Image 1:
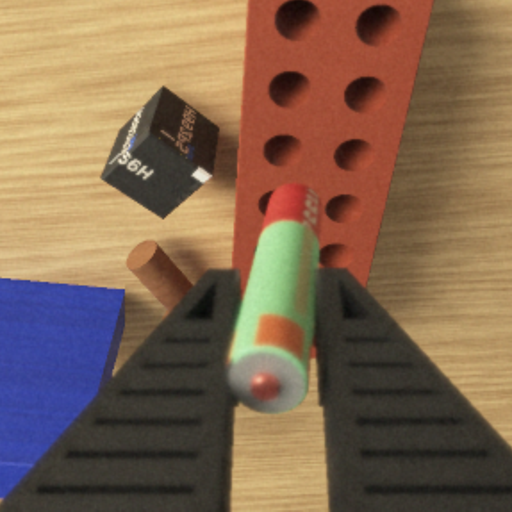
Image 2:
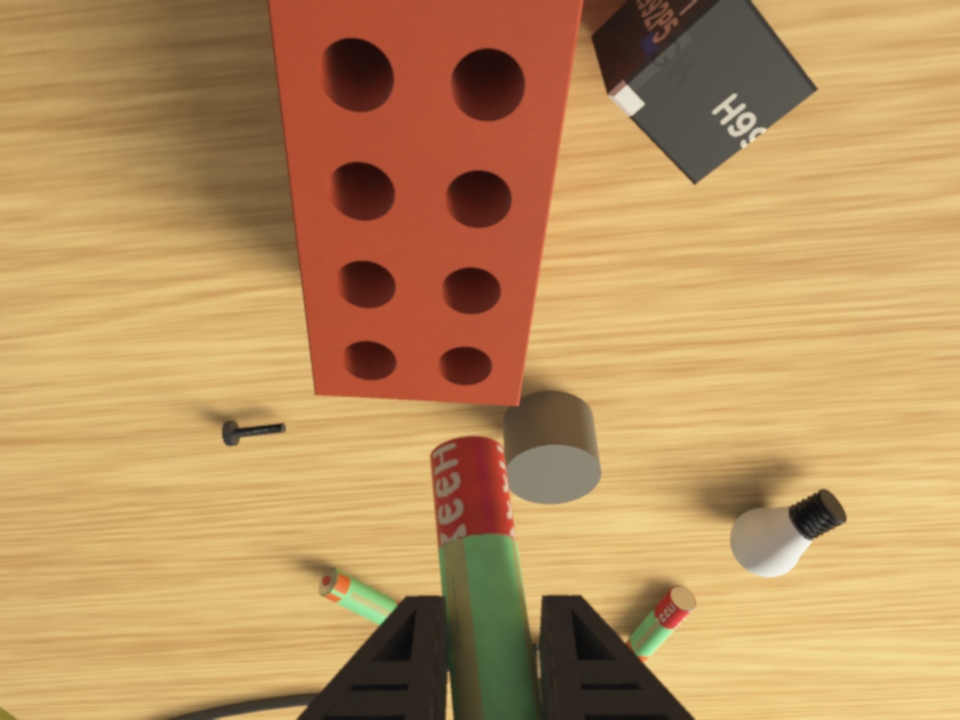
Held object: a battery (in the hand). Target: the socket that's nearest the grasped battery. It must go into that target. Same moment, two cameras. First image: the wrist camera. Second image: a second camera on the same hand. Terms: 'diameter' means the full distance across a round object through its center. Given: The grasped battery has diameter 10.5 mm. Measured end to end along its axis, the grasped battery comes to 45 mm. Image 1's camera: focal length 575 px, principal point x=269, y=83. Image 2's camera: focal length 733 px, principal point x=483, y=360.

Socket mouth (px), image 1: x=290, y=90
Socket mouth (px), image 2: x=471, y=291
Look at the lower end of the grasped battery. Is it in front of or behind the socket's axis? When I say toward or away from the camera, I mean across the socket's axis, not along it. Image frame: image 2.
In front
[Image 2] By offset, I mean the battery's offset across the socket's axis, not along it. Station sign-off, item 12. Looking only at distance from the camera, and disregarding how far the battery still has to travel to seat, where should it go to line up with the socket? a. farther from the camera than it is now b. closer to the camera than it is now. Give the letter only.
a
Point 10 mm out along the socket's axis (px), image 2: x=470, y=327
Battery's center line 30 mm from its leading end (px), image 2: x=492, y=675
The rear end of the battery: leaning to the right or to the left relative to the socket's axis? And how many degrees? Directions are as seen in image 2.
Right, 7°
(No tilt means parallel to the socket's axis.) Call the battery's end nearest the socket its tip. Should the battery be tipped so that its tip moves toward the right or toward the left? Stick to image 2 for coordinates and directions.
Its tip should move toward the right.
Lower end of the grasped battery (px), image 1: x=295, y=206
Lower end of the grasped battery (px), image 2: x=466, y=451
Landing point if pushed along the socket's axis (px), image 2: x=470, y=280
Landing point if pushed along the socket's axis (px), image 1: x=290, y=98
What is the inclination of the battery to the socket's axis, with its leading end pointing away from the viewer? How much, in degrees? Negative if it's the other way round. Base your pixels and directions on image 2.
-13
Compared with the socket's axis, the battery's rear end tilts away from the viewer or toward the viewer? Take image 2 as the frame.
Away
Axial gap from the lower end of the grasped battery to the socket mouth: 39.9 mm
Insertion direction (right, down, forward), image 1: [0.01, -0.51, 0.86]
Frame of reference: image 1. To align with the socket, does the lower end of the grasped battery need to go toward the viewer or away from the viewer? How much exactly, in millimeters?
Toward, 2.6 mm
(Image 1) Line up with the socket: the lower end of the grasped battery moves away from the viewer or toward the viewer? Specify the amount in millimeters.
Toward, 2.6 mm
